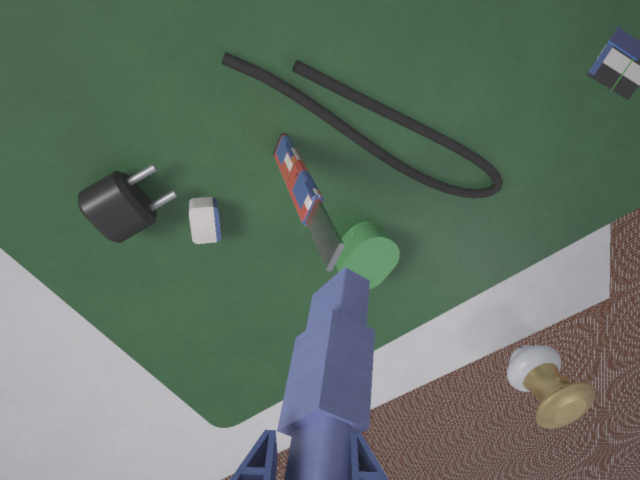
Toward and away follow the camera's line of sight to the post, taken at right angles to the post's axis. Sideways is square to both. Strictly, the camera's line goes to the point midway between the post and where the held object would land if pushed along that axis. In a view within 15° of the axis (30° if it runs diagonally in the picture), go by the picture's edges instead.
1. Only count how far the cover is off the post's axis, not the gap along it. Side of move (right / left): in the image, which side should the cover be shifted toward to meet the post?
Right
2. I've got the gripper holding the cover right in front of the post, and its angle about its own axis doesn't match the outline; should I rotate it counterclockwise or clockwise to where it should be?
Rotate it 8° counterclockwise.
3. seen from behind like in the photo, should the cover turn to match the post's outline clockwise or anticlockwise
anticlockwise
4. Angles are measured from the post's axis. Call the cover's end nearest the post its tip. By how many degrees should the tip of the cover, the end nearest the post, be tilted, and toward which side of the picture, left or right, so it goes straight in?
25° to the left
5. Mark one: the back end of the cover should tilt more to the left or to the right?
right
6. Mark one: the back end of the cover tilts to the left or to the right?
left
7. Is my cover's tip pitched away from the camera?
No.
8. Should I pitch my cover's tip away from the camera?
Yes.
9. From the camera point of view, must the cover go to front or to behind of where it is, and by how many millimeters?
To front, 2.8 mm
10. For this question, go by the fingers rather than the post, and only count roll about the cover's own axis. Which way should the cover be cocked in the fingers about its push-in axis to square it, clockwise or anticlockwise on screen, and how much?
anticlockwise, 31°
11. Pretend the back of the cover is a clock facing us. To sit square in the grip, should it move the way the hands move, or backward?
It should move backward, 31°.
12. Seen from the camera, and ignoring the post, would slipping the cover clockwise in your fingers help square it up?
No
